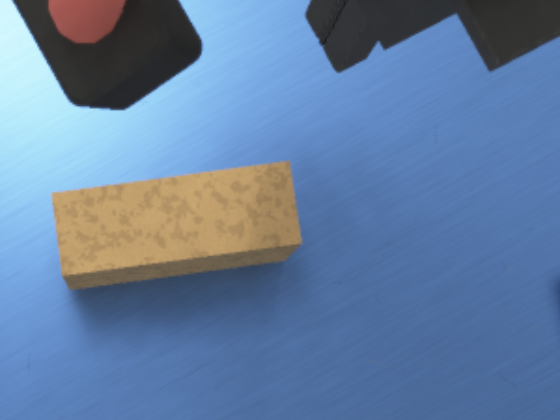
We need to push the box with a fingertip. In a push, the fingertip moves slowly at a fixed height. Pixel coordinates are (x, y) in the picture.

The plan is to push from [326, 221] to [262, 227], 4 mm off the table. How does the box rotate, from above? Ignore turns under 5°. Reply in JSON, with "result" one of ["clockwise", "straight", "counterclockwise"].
{"result": "straight"}
